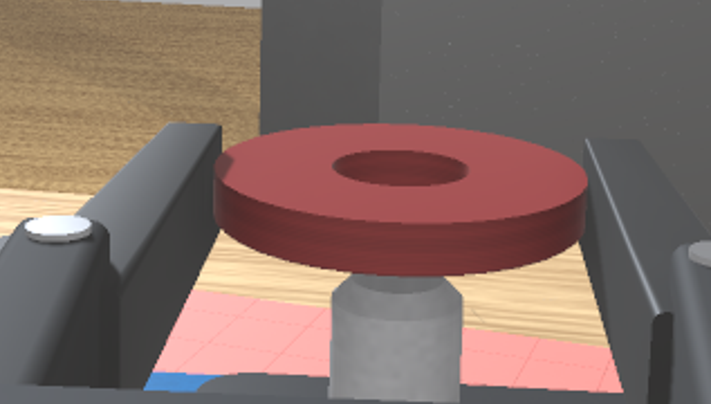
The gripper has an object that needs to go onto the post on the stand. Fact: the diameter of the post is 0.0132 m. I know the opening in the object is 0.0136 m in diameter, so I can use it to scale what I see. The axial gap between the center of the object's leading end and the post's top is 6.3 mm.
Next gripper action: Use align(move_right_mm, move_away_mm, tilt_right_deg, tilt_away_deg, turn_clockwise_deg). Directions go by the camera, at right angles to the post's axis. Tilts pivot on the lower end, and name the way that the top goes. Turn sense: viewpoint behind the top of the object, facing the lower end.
align(0.1, -0.2, 0, 0, 0)
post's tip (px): (398, 277)
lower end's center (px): (399, 216)
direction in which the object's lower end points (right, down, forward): [-0.04, 0.99, 0.17]
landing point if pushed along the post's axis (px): (397, 277)
